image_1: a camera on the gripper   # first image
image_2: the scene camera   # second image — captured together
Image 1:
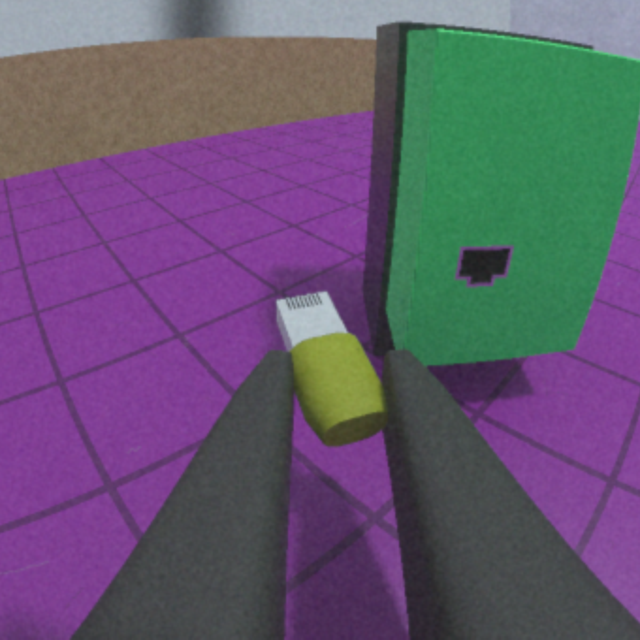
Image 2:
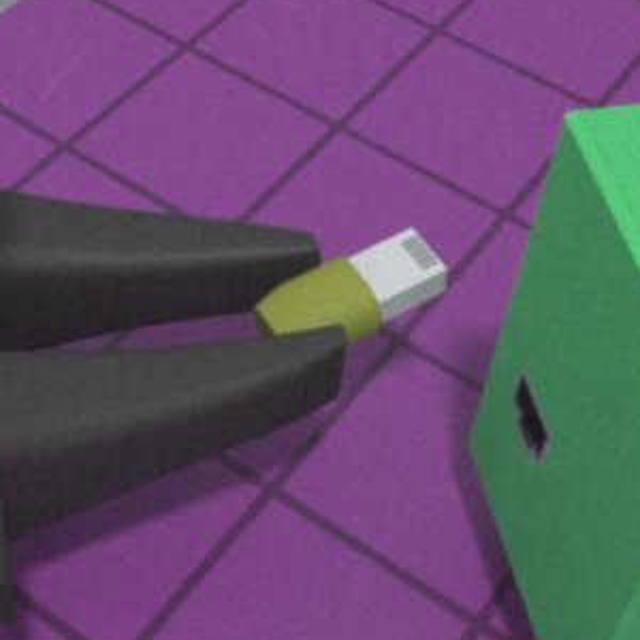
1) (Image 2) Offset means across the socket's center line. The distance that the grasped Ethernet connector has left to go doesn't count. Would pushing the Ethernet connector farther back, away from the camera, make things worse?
Yes

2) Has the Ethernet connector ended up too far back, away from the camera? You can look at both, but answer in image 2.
Yes

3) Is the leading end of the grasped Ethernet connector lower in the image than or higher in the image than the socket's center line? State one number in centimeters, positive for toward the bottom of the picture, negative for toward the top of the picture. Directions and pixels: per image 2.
-2.96

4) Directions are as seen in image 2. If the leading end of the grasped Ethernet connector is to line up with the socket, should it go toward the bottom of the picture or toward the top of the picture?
down

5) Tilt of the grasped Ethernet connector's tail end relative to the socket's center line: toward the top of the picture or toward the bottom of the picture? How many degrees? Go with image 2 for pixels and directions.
down, 19°

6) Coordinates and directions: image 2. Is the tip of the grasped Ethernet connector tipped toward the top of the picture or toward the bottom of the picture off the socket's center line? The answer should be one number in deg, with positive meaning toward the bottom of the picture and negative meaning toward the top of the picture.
-19

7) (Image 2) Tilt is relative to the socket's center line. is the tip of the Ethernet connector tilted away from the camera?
yes

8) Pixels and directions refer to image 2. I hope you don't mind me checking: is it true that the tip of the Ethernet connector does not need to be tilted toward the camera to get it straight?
No
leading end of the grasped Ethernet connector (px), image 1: (301, 306)
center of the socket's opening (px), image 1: (484, 262)
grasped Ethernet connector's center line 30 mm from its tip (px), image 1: (347, 411)
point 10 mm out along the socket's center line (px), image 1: (499, 284)
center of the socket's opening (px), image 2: (530, 417)
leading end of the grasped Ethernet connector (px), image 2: (429, 258)
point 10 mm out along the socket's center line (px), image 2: (472, 425)
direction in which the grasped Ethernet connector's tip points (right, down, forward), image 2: [0.87, -0.42, 0.26]
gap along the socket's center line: 0.34 cm
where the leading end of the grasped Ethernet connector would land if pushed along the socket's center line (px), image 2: (446, 256)
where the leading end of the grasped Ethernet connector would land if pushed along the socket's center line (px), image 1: (301, 297)
